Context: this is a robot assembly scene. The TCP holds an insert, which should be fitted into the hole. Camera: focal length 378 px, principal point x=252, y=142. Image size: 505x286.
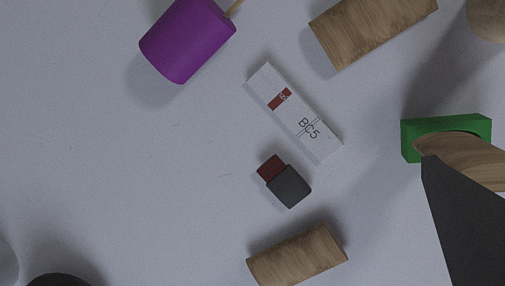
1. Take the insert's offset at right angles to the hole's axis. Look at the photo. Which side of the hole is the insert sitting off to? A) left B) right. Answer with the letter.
A
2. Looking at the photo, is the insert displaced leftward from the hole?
Yes
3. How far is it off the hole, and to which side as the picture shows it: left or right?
4 mm to the left
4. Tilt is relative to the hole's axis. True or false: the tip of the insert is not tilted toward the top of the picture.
True
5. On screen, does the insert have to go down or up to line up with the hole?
Down
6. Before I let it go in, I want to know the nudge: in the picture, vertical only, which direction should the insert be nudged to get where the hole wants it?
Down
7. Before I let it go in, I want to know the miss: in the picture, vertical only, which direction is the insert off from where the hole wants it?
Up
